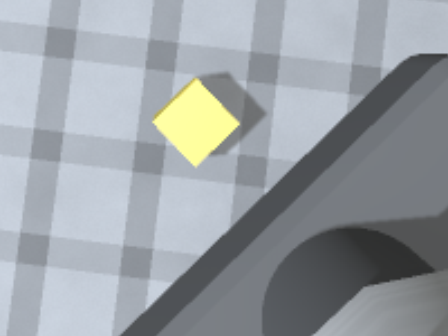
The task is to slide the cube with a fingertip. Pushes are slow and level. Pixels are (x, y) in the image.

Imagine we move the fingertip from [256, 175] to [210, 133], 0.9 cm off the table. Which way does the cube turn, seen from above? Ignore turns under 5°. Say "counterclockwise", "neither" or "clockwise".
neither
